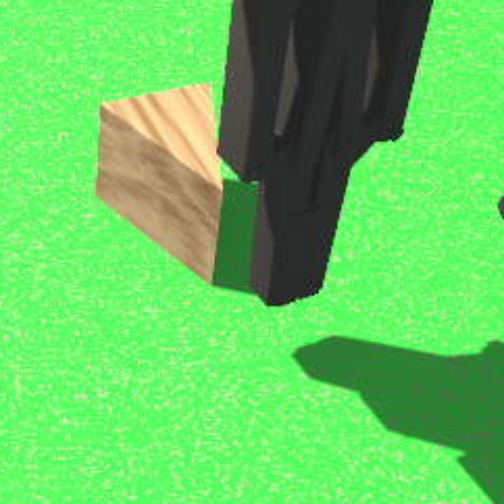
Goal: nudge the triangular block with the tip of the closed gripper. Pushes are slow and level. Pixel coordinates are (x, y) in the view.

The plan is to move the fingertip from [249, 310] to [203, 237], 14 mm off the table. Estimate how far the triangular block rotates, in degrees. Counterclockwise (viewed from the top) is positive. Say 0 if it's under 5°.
0

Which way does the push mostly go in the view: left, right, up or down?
up
